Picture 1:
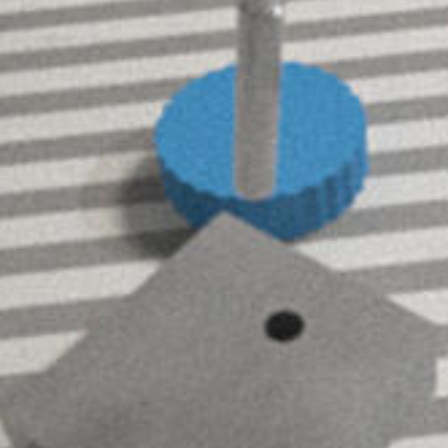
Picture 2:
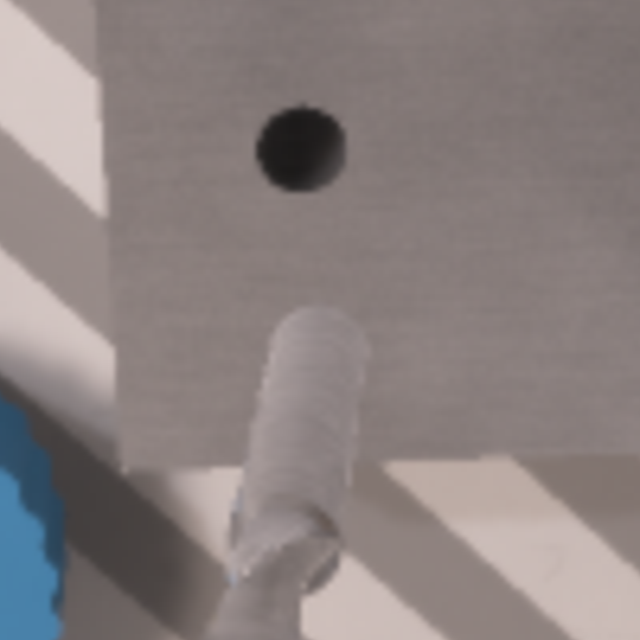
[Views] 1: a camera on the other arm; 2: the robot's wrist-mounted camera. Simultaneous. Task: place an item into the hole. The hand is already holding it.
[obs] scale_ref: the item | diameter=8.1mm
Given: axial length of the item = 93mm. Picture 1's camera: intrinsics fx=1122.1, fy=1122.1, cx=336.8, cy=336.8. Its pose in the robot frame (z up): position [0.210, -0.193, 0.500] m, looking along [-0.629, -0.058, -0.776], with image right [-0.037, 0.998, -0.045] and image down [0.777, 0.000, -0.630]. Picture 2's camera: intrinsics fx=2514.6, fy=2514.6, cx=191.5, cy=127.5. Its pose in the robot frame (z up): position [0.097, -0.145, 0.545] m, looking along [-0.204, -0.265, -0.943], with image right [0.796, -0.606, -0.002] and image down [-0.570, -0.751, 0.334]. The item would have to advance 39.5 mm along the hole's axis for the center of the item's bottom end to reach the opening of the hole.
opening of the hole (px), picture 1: (283, 326)
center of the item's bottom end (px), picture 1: (253, 189)
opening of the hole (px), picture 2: (301, 150)
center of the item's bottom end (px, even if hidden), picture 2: (320, 346)
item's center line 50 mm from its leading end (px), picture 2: (273, 603)
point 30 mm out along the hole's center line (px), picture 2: (315, 266)
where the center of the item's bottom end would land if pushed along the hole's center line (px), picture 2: (302, 182)
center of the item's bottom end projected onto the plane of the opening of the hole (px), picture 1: (272, 319)
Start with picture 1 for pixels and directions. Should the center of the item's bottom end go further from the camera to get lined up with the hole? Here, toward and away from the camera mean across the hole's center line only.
no
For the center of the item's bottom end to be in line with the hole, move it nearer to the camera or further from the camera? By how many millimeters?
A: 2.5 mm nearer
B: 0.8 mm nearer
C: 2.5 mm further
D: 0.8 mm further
A
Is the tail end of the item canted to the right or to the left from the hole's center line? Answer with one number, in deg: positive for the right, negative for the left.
+8
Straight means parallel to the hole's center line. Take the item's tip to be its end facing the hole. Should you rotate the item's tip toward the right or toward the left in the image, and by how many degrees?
Toward the right, 8°
